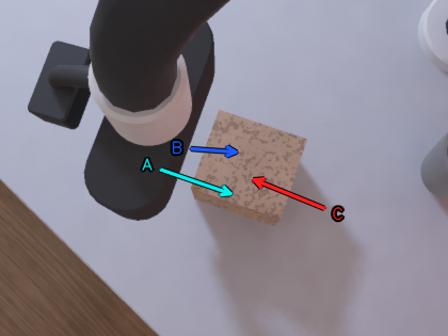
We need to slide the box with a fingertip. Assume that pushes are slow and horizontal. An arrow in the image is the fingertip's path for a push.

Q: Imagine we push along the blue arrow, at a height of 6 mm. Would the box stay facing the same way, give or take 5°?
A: No
